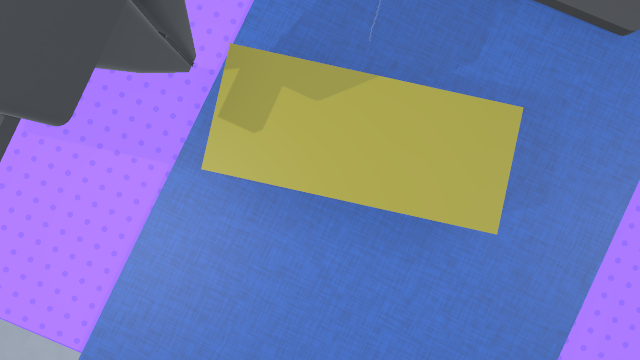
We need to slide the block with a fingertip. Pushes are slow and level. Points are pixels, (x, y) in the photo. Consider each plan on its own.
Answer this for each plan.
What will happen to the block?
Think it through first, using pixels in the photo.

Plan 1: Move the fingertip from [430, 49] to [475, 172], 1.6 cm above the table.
Center of mass: [355, 146]
Looking along the push, its line passes 6.4 cm left of the center of mass.
Pushing on the left turns it clockwise.
Answer: It slides, and turns clockwise by about 30° (seen from above).

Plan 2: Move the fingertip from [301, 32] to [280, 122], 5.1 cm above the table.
Center of mass: [355, 146]
Looking along the push, its line passes 4.1 cm right of the center of mass.
Pushing on the right turns it counterclockwise.
Answer: It slides, and turns counterclockwise by about 25° (seen from above).
